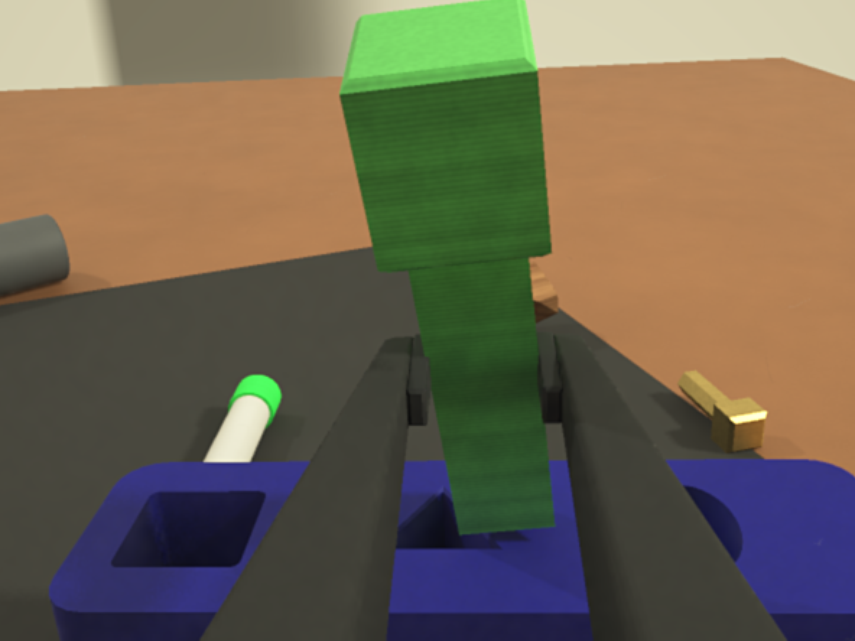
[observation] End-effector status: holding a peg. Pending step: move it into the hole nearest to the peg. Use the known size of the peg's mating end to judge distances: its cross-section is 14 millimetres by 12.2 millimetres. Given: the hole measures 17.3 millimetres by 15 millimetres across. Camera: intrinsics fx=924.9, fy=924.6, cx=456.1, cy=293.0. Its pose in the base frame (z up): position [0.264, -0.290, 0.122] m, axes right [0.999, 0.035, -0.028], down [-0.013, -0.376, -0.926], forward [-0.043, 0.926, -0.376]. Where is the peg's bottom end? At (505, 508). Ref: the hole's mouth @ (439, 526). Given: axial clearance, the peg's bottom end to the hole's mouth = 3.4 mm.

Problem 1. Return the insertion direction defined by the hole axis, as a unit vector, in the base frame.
[0.00, 0.00, -1.00]
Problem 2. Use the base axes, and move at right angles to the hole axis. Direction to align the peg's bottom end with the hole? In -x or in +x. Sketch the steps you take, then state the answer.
Move right ≈ -10.0 mm, along [1.00, 0.03, 0.00]
Move away from the camera ≈ 0.7 mm, along [-0.03, 1.00, 0.00]
x: -10.0 × 1.0 + 0.7 × -0.03 = -10.0 mm
Answer: -x
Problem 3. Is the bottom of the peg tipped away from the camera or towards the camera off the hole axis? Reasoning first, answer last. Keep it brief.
If it were straight, the peg would be seen about 55° from end-on
It's seen about 40° from end-on
Its upper end leans 55 - 40 = 15° towards the camera, so its bottom points away from the camera
Answer: Away
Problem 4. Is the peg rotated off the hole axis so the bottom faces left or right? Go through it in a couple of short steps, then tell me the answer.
Bottom at (505, 508)
50 mm back along its center line: (465, 230)
If it were straight, that would be at (502, 184)
The difference has a component of 40.1 px left
At about 8.12 px/mm, that's 40.1 / 8.12 = 4.9 mm
Its upper end leans asin(4.9 / 50) = 6° that way, so its bottom points right
Answer: Right
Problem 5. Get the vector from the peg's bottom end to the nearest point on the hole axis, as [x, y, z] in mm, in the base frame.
[-10.1, 0.3, 0.0]
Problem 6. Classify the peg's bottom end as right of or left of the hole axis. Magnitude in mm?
Right, 10.0 mm
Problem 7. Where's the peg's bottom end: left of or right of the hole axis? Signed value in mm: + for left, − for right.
-10.0
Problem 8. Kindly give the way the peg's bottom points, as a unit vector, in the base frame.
[0.09, 0.26, -0.96]
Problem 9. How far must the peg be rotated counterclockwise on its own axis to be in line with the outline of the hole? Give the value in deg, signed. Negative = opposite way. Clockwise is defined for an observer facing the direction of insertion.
-1
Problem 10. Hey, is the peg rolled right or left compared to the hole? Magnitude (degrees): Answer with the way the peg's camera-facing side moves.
Right, 1°
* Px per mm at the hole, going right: 6.6
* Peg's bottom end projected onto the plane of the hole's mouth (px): (506, 527)
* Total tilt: 16°
